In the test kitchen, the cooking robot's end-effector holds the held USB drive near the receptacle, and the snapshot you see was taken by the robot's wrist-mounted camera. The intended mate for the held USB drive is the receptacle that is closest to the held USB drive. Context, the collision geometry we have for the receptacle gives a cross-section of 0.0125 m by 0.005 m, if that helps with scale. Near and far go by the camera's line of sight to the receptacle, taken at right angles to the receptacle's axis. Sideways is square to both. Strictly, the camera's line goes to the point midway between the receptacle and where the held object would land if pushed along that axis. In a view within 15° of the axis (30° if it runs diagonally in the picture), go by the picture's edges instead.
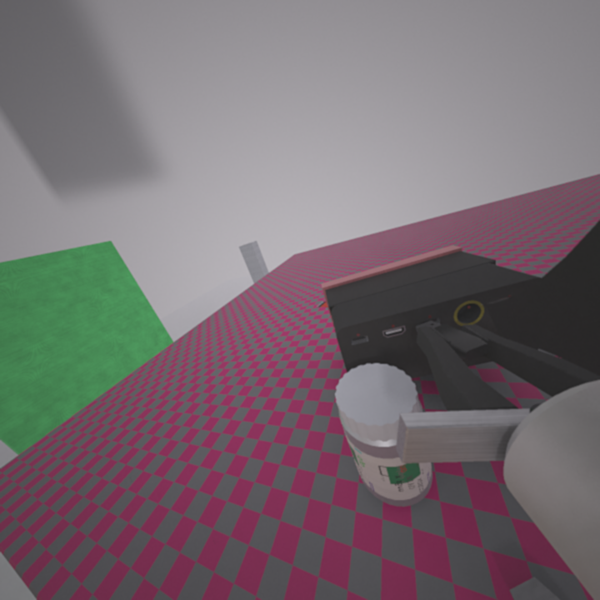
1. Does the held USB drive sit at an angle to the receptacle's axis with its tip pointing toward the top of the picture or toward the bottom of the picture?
down

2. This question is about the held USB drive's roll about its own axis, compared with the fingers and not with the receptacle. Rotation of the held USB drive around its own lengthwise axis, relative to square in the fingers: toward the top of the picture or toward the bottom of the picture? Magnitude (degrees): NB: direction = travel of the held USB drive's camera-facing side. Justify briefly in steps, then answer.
Across its tip, its midline runs from (416, 329) to (431, 323)
Square in the fingers, that would run from (415, 326) to (431, 325)
So it's rolled about 17° toward the bottom of the picture
Answer: 17° down

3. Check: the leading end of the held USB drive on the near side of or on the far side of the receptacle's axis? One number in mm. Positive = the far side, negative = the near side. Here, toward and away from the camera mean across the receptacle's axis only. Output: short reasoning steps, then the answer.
Tip at (423, 326), receptacle at (430, 323)
Gap along the axis ≈ 1.5 mm
Pushed straight in, it lands at (422, 325)
Its miss has a component of 3.3 px to the near side
Scale that way ≈ 1.22 px/mm
Offset = 3.3 / 1.22 = 2.7 mm
Answer: -2.7

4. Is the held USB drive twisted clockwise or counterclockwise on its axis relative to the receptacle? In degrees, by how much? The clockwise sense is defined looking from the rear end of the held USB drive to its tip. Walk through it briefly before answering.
Across its tip, its midline runs from (416, 329) to (431, 323)
Matched to the receptacle, that would run from (415, 328) to (431, 323)
So it's rolled about 2° counterclockwise
Answer: 2° counterclockwise
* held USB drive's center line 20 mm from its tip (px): (445, 336)
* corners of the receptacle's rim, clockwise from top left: (421, 322), (439, 317), (440, 323), (421, 328)
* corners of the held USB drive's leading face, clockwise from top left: (415, 326), (430, 320), (432, 325), (416, 331)
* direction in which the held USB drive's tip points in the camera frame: [-0.10, -0.20, 0.97]
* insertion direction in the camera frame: [0.04, -0.37, 0.93]
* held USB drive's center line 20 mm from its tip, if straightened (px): (439, 341)
